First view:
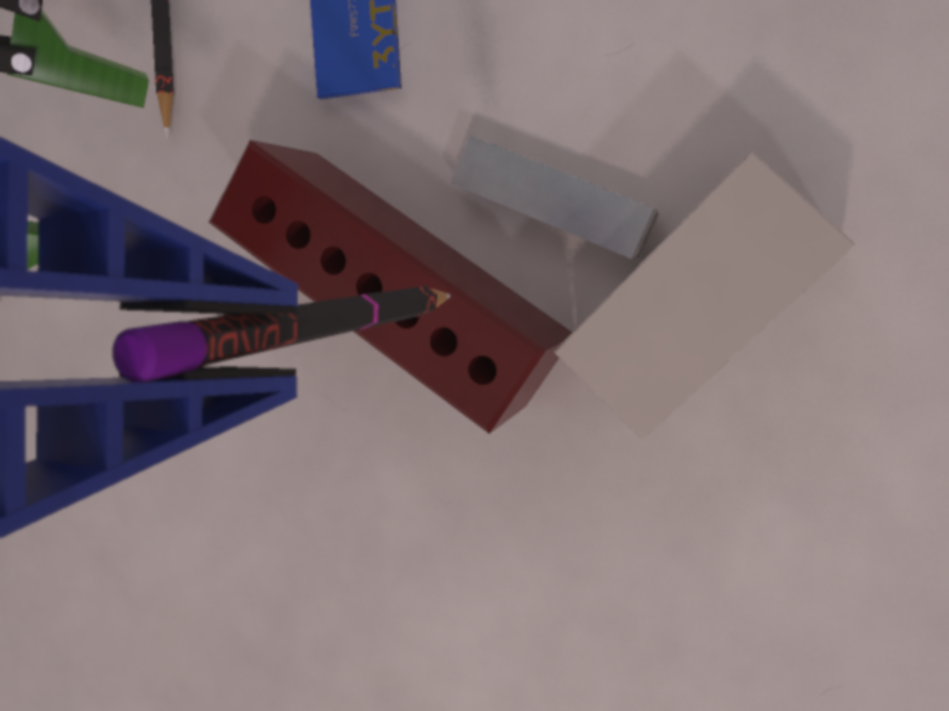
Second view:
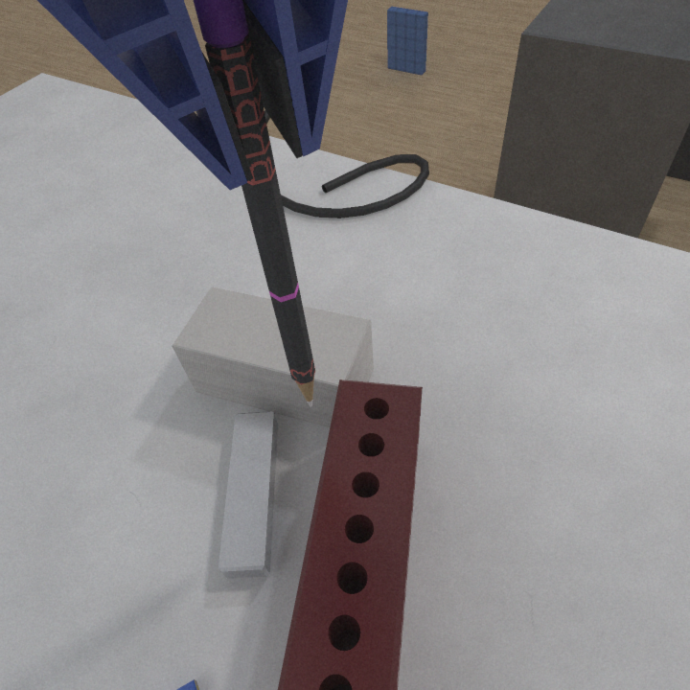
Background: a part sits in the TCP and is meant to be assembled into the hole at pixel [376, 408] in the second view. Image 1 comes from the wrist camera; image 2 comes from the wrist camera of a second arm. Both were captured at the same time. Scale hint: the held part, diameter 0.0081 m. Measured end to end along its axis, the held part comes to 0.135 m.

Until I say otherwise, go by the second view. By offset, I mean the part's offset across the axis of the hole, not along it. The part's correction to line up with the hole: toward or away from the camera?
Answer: Away
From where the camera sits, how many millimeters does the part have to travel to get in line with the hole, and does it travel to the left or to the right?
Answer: 24.2 mm, to the right
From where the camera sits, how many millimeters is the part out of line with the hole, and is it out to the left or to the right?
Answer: 24.2 mm, to the left
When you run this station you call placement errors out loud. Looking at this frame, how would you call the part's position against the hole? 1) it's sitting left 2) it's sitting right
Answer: 1
